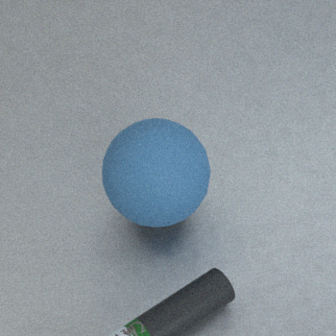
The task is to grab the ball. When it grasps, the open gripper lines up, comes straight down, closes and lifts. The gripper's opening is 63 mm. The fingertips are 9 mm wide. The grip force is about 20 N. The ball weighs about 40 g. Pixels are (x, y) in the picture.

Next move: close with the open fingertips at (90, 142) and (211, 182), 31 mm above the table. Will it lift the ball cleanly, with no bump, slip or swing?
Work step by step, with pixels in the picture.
Way in: clear.
The fingers overlap it by 20 mm from their tips.
Width at the pads: 48 mm
Once gripped, the pads press on it about 10° from head-on.
Weight: about 40 g
Center of mass: (156, 173), 0 mm horizontally from the middle of where it's gripped
The pads can hold that.
Answer: Yes
